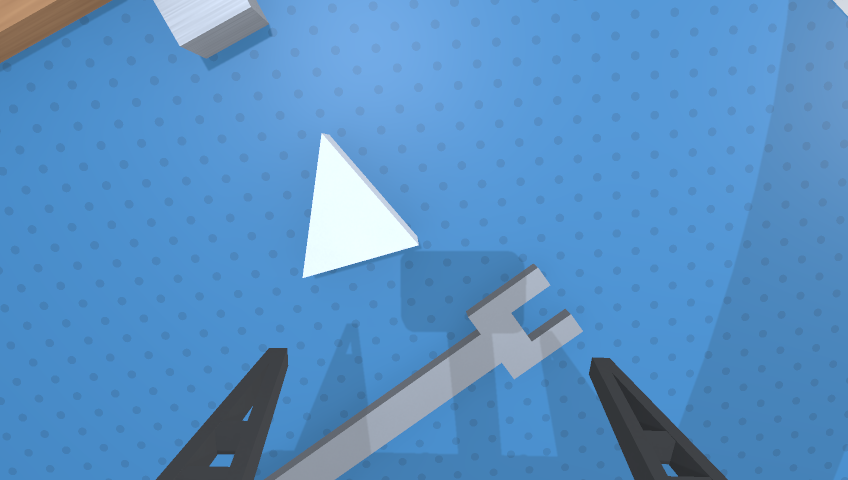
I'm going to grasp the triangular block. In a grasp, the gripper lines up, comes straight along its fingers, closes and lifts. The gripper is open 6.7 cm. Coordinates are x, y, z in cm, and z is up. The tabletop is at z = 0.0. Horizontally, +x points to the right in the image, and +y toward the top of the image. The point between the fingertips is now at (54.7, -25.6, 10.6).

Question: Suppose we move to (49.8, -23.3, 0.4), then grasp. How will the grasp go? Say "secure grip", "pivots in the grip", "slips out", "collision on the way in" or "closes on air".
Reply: collision on the way in

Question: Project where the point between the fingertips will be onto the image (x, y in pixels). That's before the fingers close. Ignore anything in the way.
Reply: (296, 211)
